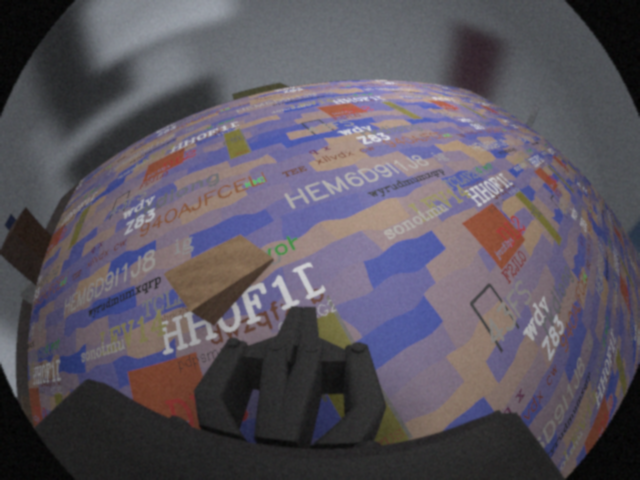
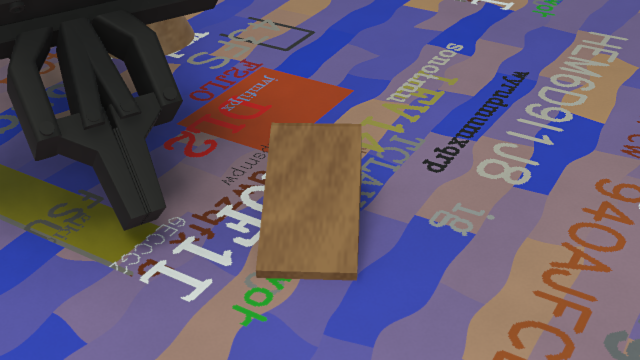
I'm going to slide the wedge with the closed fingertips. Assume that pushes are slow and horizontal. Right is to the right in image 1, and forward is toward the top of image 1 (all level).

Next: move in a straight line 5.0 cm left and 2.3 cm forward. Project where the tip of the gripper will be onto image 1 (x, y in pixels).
[220, 278]

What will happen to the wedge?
It slides, and turns counterclockwise by about 20° (seen from above).

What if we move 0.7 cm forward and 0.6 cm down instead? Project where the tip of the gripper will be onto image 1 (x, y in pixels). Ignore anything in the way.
[305, 312]
